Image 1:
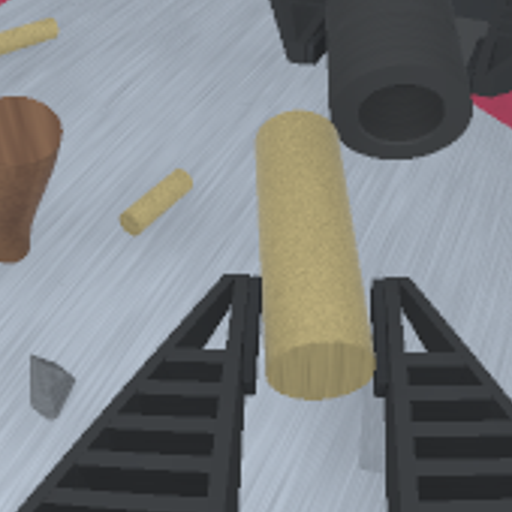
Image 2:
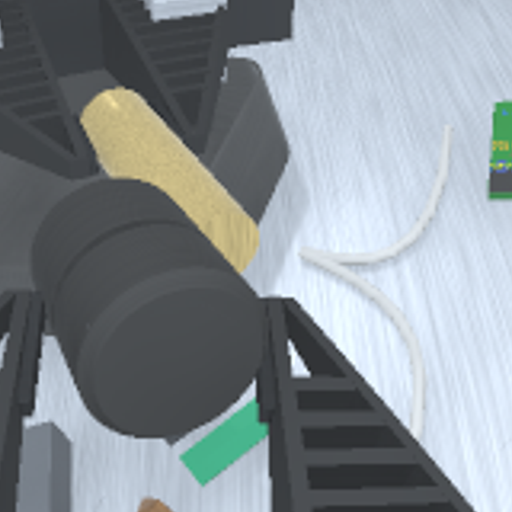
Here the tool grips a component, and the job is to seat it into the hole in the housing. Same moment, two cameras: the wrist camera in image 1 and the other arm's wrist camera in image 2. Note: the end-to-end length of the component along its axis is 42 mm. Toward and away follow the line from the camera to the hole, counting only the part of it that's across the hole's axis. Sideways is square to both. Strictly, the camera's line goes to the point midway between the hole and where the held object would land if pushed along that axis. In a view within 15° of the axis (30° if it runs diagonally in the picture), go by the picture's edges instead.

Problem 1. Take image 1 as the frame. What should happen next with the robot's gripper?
Tilt the component's tail end 5° left and 10° farther from the camera, pivoting on its tip. Shift the component 16.4 mm right and 3.5 mm closer to the camera. Then slide it straight in.
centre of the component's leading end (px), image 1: (296,143)
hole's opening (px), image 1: (401,116)
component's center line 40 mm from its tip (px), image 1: (320,361)
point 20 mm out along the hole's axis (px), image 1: (413,225)
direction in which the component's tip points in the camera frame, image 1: [-0.09, -0.77, 0.63]
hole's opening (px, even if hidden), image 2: (111,254)
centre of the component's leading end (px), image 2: (219,252)
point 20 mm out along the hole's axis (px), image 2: (75,196)
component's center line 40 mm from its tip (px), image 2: (116,124)
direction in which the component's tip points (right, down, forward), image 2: [0.40, 0.62, -0.68]
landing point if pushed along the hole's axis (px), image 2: (223,256)
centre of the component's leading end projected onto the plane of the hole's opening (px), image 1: (296,136)
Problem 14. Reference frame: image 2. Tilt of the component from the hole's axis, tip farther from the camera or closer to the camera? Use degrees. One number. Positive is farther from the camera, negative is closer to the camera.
11
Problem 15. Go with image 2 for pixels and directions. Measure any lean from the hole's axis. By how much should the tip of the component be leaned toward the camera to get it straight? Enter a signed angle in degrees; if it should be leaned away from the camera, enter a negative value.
11°
